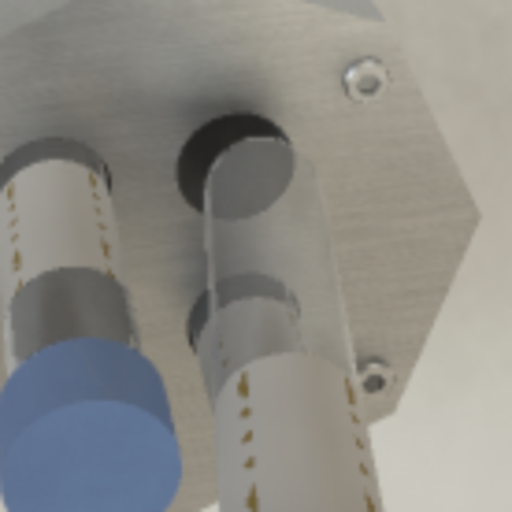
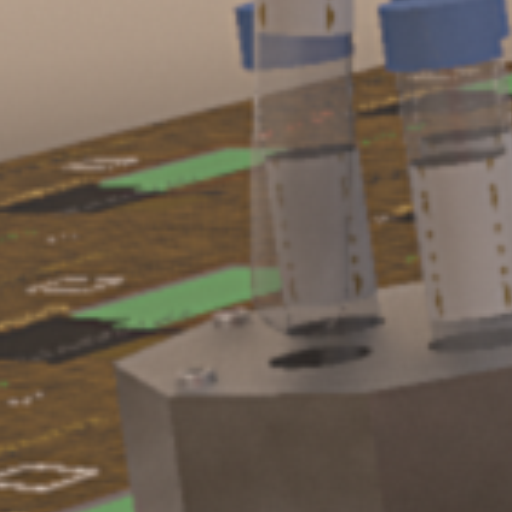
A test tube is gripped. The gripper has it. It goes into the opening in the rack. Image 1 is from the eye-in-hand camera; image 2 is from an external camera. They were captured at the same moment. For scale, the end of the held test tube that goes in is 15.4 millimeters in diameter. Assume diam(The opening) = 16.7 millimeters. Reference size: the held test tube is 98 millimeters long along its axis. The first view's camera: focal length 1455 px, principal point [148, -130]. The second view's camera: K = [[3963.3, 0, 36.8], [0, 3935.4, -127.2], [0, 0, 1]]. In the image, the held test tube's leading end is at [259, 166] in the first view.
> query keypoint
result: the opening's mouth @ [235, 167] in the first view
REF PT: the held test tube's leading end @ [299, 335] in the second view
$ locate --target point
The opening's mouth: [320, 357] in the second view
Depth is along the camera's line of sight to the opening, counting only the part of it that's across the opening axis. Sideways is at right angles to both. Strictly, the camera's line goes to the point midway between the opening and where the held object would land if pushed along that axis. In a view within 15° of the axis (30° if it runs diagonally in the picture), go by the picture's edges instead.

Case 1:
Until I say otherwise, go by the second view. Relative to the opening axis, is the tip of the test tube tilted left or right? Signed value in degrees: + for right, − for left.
-8.5
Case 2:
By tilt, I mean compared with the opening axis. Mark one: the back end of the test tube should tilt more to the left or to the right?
left
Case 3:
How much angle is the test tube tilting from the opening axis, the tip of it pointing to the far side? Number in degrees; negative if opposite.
0.7
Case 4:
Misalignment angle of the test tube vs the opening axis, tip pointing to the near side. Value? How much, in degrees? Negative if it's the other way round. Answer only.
-0.7
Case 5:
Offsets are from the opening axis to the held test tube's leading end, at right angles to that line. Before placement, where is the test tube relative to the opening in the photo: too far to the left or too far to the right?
It's too far to the left.
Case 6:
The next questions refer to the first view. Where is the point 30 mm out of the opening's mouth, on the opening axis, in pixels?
[284, 296]
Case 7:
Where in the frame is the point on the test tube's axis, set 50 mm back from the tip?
[290, 423]
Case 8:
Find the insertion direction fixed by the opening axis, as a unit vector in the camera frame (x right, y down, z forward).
[-0.14, -0.32, 0.94]
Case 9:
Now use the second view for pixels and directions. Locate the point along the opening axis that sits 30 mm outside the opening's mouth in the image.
[295, 171]
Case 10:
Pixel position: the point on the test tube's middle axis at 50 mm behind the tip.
[303, 22]
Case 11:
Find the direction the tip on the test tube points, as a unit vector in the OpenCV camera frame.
[-0.01, 1.00, 0.07]
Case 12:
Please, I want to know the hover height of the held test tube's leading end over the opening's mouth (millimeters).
4 mm
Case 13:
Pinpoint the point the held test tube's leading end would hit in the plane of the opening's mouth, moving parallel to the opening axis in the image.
[302, 361]
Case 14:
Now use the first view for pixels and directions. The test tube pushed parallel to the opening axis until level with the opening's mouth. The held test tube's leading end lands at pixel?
[253, 150]
